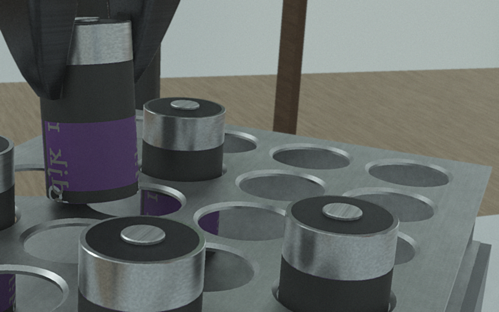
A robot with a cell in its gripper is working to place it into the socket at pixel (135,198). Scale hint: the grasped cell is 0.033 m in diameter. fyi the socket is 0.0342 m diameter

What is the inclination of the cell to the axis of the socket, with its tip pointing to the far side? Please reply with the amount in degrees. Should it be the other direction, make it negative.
-6.9
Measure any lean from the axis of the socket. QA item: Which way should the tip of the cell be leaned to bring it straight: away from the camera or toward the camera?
The tip should be leaned 6.9° away from the camera.
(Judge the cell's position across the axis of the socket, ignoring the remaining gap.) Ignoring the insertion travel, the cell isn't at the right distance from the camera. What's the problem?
It's too close to the camera.
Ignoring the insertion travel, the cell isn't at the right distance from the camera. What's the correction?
Move it farther from the camera.
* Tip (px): [93, 193]
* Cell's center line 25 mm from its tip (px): [89, 124]
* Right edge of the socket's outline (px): [182, 199]
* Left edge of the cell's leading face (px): [46, 195]
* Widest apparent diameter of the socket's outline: 93 px
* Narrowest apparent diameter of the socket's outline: 33 px
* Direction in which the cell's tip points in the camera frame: [0.02, 0.98, 0.20]
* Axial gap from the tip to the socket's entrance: 3.5 mm
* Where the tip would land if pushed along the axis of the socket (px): [93, 202]
